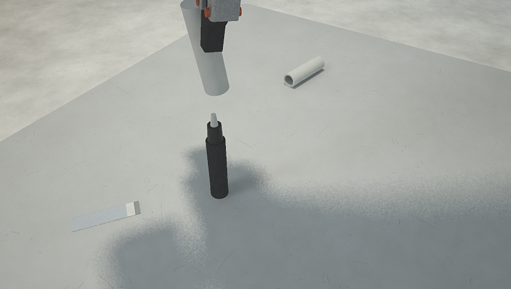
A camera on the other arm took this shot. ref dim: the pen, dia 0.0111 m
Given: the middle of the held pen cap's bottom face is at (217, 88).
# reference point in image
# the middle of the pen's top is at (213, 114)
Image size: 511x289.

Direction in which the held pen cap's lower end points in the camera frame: [0.13, 0.69, 0.71]
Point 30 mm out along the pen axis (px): (210, 75)
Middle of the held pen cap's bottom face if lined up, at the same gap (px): (211, 92)
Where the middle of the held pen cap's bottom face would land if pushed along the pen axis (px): (218, 110)
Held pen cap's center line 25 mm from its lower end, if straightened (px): (214, 53)

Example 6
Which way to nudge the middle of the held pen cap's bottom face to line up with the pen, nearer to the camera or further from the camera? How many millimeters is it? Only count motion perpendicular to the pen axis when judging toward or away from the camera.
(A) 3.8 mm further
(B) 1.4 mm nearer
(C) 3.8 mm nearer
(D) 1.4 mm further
C
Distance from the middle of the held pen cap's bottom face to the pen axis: 5.3 mm
